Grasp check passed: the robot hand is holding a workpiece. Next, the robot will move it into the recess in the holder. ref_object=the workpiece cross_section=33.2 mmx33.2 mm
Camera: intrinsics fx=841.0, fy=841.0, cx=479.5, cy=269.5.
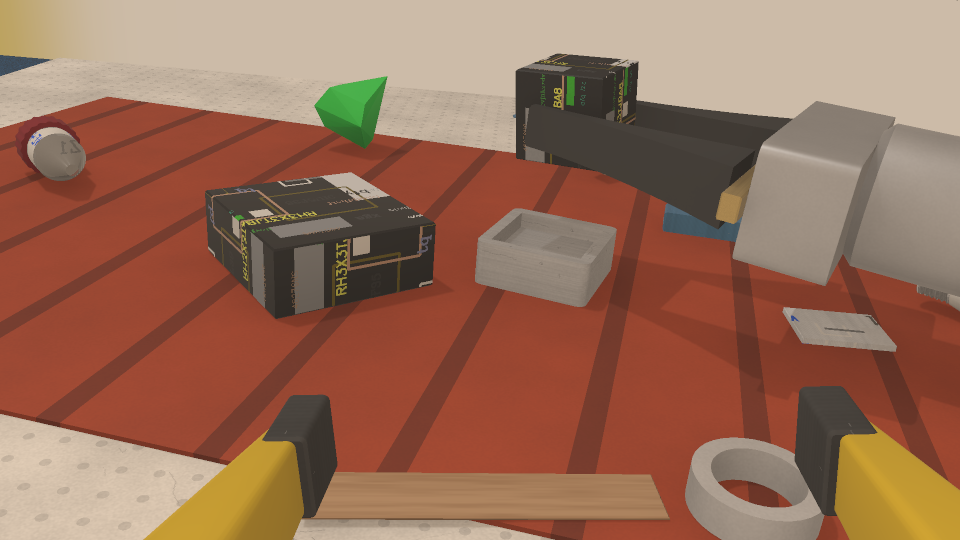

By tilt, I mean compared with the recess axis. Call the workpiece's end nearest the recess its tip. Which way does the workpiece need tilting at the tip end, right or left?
Left

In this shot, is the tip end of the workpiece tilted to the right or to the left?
It's tilted to the right.

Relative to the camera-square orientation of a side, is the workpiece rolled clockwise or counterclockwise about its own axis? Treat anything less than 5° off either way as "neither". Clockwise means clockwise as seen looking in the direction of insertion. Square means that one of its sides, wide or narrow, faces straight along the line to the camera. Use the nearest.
clockwise

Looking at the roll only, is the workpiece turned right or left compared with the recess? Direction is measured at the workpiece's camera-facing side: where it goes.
left

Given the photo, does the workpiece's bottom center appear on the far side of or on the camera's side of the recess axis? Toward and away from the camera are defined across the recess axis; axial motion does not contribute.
far side

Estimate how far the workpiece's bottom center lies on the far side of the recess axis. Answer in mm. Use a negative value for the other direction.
+11

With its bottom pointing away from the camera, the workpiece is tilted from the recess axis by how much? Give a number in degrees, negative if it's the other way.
+2
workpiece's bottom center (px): (575, 153)
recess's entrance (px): (549, 234)
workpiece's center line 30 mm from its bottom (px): (578, 73)
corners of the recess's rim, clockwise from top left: (491, 239), (522, 212), (604, 229), (580, 258)
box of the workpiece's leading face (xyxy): [517, 136, 632, 171]
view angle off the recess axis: 69°
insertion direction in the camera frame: [-0.07, 0.91, 0.40]
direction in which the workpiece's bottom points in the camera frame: [0.02, 0.90, 0.43]
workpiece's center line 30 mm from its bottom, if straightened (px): (585, 72)
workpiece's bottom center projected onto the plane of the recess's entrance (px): (566, 225)
